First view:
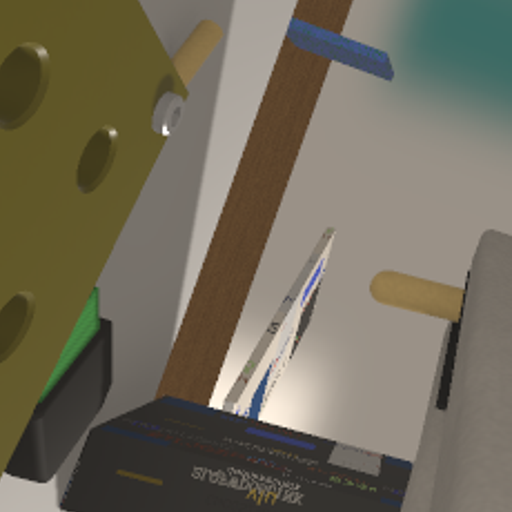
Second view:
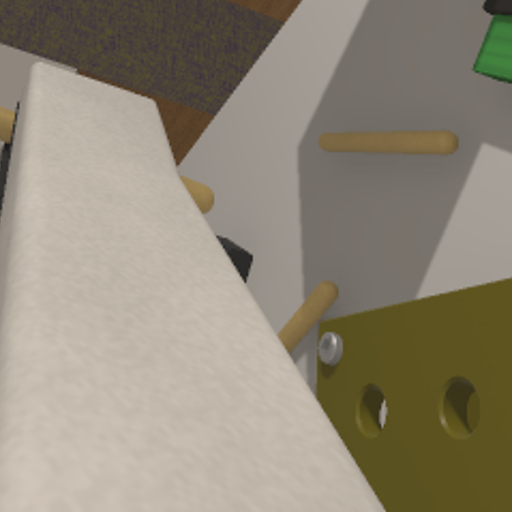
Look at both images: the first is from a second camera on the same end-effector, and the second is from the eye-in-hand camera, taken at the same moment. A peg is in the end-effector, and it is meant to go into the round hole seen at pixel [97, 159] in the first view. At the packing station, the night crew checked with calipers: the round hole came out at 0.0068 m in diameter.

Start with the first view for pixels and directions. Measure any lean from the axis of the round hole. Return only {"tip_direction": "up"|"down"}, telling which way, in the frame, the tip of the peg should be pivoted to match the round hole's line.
{"tip_direction": "up"}

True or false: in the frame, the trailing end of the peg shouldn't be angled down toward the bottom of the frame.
False

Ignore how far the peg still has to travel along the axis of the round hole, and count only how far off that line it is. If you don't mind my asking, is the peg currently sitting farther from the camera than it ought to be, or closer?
farther

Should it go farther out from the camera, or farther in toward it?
Farther in toward the camera, 24.6 mm.

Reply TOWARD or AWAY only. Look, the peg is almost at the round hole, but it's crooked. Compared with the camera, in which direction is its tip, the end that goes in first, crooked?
TOWARD

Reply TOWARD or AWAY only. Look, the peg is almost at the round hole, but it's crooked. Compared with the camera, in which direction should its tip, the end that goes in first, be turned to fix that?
AWAY

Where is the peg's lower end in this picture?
(370, 283)

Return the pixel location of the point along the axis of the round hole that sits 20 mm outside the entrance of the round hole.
(283, 219)

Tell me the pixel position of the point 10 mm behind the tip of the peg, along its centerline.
(436, 299)

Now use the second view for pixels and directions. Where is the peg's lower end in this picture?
(213, 204)

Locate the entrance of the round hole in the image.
(370, 410)

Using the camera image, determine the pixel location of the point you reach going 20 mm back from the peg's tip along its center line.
(100, 161)

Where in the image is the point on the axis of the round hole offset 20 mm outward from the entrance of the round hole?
(255, 380)

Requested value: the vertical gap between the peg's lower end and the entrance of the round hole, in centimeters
3.03 cm

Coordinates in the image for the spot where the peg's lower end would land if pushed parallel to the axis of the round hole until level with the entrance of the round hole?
(370, 253)

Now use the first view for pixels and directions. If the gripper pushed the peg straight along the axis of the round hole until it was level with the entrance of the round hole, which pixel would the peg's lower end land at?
(158, 216)

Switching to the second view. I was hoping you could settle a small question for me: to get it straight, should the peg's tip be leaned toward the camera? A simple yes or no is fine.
No

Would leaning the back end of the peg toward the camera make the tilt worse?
No
